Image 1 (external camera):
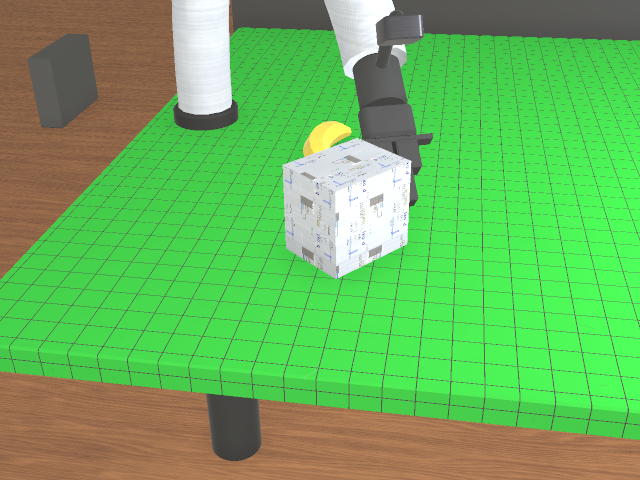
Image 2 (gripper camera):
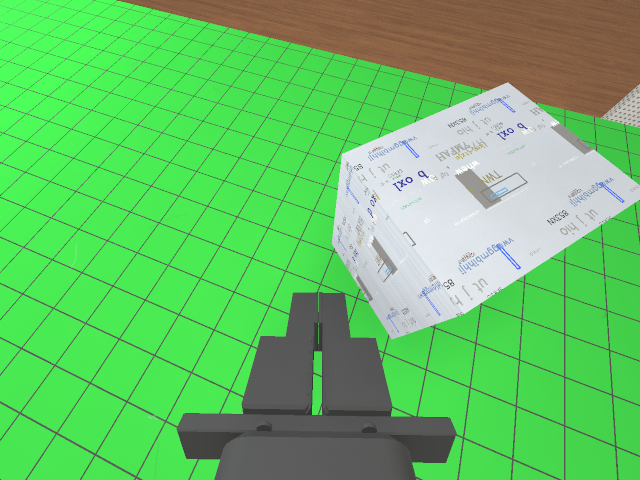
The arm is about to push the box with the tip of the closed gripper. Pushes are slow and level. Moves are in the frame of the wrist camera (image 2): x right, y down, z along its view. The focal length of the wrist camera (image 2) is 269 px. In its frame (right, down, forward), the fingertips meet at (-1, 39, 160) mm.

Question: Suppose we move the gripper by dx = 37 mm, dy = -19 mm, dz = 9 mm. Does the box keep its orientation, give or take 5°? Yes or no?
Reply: Yes

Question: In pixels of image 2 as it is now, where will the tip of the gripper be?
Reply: (377, 272)

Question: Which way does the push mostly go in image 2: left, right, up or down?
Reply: right

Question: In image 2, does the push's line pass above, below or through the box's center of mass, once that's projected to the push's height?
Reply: Through it

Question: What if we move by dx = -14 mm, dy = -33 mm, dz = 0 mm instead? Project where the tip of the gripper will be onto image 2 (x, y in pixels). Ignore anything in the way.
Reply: (295, 249)

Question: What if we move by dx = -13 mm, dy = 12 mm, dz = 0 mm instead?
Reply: (297, 325)

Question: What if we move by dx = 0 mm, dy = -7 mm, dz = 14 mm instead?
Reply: (318, 288)
